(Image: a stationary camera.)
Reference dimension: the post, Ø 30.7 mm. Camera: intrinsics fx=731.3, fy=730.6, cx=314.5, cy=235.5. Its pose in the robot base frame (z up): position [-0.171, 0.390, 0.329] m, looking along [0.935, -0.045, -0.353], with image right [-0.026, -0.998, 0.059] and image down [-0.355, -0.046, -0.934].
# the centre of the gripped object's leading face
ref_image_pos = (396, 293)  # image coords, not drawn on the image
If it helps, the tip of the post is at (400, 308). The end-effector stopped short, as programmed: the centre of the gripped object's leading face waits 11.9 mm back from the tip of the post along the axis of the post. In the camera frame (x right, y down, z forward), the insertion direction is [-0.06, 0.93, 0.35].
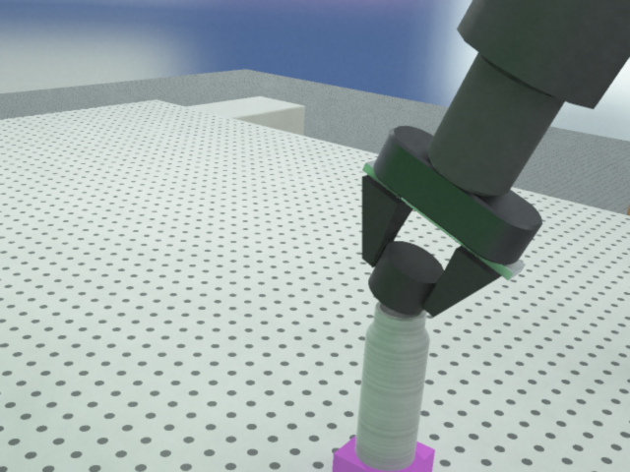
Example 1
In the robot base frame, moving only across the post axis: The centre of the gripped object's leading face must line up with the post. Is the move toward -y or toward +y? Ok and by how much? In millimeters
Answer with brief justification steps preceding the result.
Move to the right ≈ 3.4 mm, along [-0.18, -0.98, 0.00]
Move away from the viewer ≈ 5.7 mm, along [0.98, -0.18, 0.00]
y: 3.4 × -0.98 + 5.7 × -0.18 = -4.4 mm
So: 4.4 mm -y
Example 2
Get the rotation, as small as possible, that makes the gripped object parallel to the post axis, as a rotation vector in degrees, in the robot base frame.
[-18, 13, 0]
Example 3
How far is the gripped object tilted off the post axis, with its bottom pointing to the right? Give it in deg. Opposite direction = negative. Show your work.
Bottom at (396, 293)
20 mm back along its center line: (411, 267)
If it were straight, that would be at (400, 261)
The difference has a component of 12.2 px to the right
At about 1.79 px/mm, that's 12.2 / 1.79 = 6.8 mm
Its tail end leans asin(6.8 / 20) = 20° that way, so its bottom points to the left
So: -20
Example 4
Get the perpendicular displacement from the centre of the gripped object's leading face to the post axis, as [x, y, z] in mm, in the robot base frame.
[5.1, -4.4, 0.0]
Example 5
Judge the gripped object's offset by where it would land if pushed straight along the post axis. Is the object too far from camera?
No
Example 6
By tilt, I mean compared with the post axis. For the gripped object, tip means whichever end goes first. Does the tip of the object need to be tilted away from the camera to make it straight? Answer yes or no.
no
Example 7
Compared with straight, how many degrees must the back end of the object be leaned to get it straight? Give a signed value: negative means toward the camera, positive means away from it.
+10°
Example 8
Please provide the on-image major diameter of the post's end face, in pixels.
50
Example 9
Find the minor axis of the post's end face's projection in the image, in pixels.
22
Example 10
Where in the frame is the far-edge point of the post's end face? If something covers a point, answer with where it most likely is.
(402, 297)
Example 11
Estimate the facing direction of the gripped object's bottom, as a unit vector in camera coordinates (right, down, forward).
[-0.37, 0.77, 0.52]
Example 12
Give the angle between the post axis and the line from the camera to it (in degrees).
64
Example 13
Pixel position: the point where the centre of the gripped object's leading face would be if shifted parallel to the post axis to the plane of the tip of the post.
(394, 311)
